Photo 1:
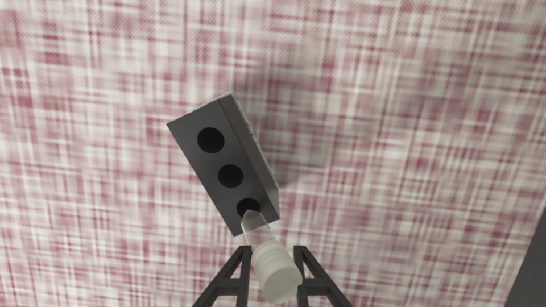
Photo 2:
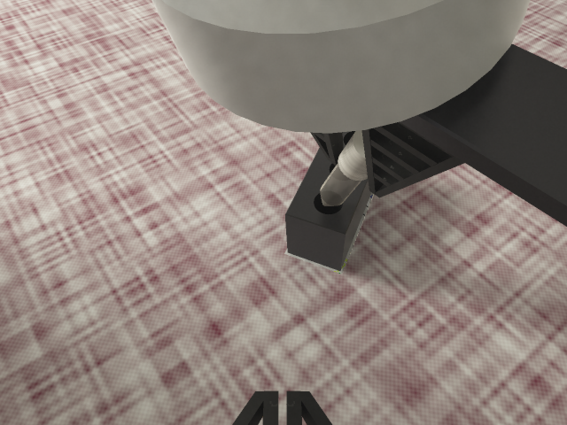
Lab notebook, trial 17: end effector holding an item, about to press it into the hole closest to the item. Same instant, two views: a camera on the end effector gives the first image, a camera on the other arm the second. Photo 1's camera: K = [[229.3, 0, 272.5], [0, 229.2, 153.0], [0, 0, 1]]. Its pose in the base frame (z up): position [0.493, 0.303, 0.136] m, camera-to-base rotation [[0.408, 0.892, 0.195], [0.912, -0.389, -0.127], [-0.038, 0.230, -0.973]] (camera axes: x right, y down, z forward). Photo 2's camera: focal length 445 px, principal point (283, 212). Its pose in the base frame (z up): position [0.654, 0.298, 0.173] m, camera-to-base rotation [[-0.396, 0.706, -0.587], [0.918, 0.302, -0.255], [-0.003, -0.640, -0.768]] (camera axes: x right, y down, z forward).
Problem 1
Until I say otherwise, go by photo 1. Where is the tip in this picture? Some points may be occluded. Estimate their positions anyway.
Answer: (248, 212)
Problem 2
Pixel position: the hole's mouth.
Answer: (248, 208)
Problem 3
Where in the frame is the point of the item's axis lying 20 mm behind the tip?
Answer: (259, 235)
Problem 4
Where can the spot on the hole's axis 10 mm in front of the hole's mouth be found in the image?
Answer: (246, 220)
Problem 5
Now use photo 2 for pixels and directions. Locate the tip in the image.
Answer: (325, 203)
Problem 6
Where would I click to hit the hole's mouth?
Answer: (328, 202)
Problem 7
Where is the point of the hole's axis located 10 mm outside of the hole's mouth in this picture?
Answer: (329, 187)
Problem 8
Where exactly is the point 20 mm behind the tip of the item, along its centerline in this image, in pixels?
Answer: (342, 181)
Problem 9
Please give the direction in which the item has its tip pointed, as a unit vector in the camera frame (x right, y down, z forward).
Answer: [-0.23, 0.39, 0.89]
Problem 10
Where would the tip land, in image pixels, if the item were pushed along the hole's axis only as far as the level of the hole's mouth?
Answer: (325, 204)
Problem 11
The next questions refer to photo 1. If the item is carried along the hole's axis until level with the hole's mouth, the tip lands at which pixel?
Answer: (248, 211)
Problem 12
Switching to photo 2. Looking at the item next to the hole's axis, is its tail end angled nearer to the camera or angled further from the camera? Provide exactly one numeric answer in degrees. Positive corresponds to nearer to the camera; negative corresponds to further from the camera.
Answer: 10
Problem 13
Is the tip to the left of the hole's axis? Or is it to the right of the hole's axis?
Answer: left
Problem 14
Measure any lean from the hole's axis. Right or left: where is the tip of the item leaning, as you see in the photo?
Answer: left
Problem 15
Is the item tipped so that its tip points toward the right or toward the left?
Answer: Its tip points toward the left.
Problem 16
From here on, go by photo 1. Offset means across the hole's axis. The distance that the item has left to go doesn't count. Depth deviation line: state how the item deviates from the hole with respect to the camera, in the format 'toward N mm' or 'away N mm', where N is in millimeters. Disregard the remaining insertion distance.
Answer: away 2 mm
